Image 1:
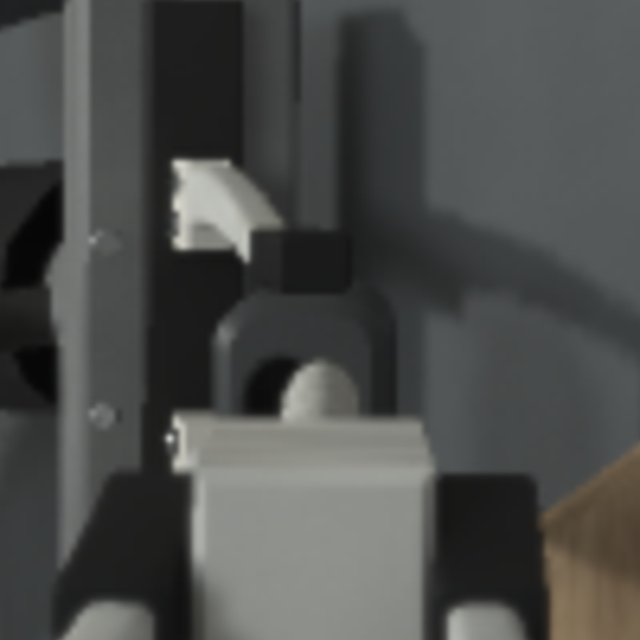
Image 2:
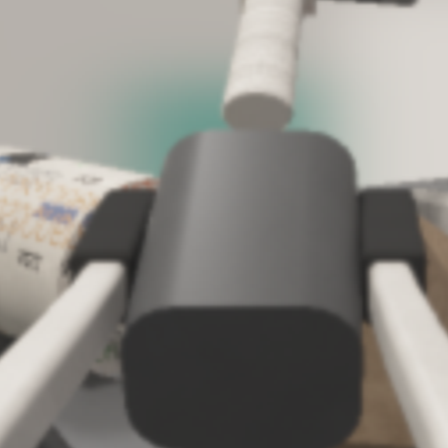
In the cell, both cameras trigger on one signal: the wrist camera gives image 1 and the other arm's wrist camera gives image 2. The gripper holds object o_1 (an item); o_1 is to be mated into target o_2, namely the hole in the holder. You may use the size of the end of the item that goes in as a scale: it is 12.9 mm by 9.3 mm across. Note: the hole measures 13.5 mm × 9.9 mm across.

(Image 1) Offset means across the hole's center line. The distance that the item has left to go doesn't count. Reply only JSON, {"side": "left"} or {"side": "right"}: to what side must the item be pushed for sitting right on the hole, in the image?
{"side": "left"}

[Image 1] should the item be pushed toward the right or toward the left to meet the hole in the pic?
toward the left

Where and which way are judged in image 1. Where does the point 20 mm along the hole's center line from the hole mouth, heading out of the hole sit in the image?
(267, 427)

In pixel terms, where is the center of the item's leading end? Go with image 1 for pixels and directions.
(321, 414)

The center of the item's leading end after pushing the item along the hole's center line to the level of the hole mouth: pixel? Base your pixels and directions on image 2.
(245, 213)

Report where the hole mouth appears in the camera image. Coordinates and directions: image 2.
(263, 174)

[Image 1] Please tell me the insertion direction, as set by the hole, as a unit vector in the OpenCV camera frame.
[0.02, 0.01, 1.00]

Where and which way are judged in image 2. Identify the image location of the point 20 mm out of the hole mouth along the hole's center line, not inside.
(269, 106)

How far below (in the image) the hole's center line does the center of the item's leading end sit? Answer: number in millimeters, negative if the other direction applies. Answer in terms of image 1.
-2.9

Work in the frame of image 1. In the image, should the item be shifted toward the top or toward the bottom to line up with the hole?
Toward the bottom

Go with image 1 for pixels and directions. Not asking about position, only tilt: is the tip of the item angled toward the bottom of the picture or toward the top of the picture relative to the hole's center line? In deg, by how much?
1° up

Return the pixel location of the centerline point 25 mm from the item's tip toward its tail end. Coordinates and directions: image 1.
(320, 447)

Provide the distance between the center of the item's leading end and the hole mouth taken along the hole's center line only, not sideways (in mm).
29.7

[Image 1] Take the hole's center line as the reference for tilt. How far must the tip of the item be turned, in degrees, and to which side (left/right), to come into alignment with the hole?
3 degrees, right

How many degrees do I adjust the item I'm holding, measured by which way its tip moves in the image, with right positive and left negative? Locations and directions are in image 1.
3°

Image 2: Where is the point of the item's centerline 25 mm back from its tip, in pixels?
(266, 54)

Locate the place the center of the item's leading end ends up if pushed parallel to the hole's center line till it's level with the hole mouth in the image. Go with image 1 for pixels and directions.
(335, 386)

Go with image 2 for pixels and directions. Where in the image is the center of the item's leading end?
(257, 113)

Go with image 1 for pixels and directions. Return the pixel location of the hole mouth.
(281, 407)

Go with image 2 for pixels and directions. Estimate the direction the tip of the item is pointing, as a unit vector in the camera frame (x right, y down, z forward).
[-0.01, 0.37, -0.93]

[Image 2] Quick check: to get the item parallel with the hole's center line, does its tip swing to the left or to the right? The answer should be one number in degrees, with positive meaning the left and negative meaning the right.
-1
